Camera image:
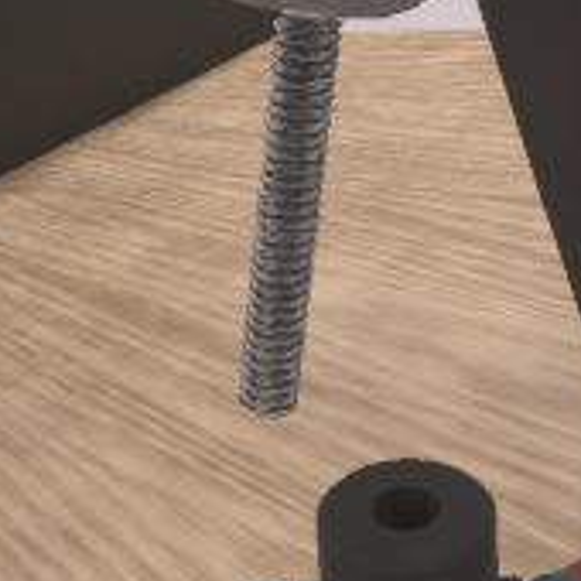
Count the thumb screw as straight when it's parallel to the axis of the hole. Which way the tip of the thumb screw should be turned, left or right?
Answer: It should be turned to the right.

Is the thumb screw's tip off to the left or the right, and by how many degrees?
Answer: The left, 9°

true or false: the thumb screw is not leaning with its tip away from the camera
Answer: false

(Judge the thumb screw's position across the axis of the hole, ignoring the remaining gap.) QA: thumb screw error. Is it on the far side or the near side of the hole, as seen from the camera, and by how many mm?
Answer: Far side, 2.8 mm

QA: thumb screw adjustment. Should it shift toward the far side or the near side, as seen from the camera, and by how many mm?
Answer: Near side, 2.8 mm

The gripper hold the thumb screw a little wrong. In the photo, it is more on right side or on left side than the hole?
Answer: Left side
